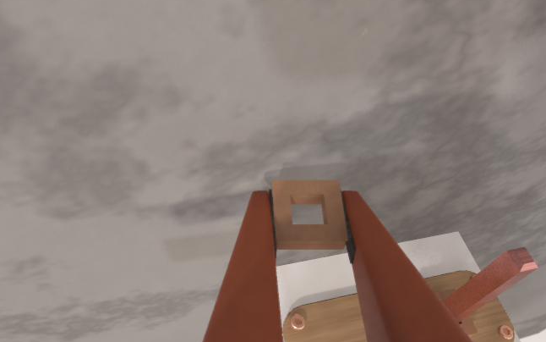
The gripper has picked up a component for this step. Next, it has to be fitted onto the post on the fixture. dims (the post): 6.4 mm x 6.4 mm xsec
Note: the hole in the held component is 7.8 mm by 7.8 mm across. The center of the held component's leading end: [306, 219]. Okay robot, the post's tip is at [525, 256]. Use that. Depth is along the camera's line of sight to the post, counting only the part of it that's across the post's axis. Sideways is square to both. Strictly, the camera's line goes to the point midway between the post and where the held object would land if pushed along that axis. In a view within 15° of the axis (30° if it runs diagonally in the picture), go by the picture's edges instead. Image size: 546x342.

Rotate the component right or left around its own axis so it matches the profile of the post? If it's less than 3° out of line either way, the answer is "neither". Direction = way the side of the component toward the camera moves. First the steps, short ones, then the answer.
Across its leading end, its midline runs from [272, 219] to [340, 219]
Matched to the post, that would run from [274, 226] to [338, 211]
So it's rolled about 15° left
Final answer: Right
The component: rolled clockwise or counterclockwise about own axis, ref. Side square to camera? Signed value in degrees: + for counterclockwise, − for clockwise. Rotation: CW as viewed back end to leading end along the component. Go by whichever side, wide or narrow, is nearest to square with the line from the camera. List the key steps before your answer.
Across its leading end, its midline runs from [272, 219] to [340, 219]
Square to the camera, that would run from [273, 211] to [340, 226]
So it's rolled about 15° counterclockwise
Final answer: 15
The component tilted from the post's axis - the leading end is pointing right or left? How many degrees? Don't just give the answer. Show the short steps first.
Leading end at [306, 219]
10 mm back along its center line: [311, 195]
If it were straight, that would be at [318, 196]
The difference has a component of 5.0 px left
At about 4.61 px/mm, that's 5.0 / 4.61 = 1.1 mm
Its back end leans asin(1.1 / 10) = 6° that way, so its leading end points right
Final answer: Right, 6°
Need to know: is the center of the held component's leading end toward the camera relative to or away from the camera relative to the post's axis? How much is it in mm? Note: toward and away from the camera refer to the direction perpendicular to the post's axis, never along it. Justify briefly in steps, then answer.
Leading end at [306, 219], post at [525, 256]
Gap along the axis ≈ 15.1 mm
Pushed straight on, it lands at [291, 248]
Its miss has a component of 150.4 px toward the camera
Scale that way ≈ 3.02 px/mm
Offset = 150.4 / 3.02 = 49.8 mm
Final answer: Toward, 49.8 mm
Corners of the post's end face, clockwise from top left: [516, 252], [526, 249], [534, 261], [523, 264]
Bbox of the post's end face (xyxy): [516, 249, 534, 264]
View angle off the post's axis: 45°
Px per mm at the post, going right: 4.2
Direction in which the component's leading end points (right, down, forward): [0.00, 0.63, 0.78]
